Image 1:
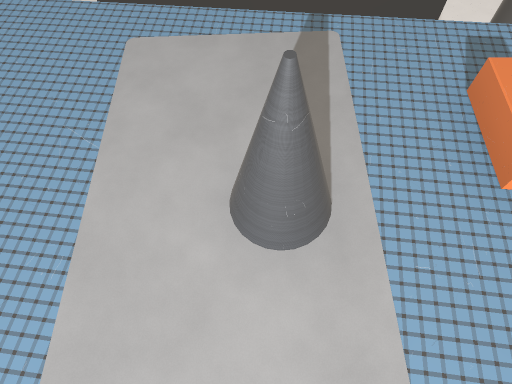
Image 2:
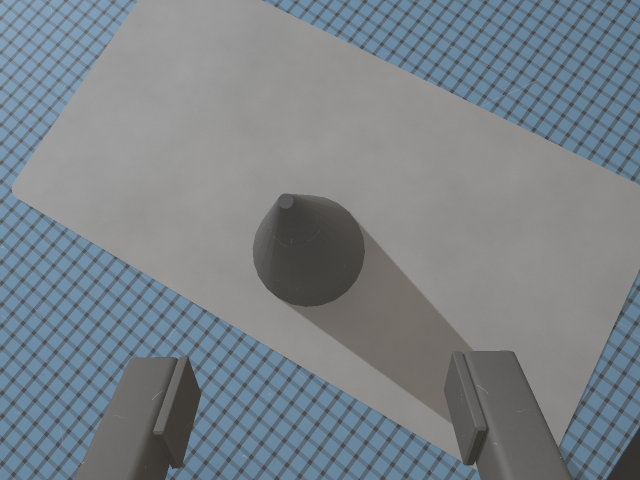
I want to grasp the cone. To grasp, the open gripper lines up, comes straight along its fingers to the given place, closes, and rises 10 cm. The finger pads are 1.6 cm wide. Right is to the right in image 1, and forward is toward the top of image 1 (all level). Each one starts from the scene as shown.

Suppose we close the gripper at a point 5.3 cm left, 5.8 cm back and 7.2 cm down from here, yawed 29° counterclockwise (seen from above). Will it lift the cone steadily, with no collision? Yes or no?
Yes

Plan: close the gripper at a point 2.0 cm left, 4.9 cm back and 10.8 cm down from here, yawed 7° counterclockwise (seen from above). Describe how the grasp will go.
A finger hits the cone on the way in.

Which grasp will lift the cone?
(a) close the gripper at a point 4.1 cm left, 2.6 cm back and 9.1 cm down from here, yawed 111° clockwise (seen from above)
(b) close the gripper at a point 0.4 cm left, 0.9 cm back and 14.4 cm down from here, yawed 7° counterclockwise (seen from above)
(a)

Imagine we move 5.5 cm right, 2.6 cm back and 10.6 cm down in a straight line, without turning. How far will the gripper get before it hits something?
All the way

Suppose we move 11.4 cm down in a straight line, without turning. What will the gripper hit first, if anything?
Nothing

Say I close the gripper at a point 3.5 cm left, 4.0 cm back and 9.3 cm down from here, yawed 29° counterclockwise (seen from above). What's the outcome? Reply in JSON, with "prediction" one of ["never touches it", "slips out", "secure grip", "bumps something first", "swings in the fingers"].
{"prediction": "secure grip"}

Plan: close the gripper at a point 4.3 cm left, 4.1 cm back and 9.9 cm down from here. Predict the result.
It's held firmly, and lifts cleanly.

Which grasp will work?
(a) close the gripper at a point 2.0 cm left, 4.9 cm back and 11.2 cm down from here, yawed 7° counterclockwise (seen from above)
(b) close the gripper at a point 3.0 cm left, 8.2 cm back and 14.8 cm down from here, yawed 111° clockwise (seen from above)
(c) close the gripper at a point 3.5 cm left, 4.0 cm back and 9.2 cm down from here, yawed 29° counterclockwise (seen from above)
(c)

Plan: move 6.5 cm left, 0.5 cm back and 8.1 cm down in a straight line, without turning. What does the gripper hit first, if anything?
The cone

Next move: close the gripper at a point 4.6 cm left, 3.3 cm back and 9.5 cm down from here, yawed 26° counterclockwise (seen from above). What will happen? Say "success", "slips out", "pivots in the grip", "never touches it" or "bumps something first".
success
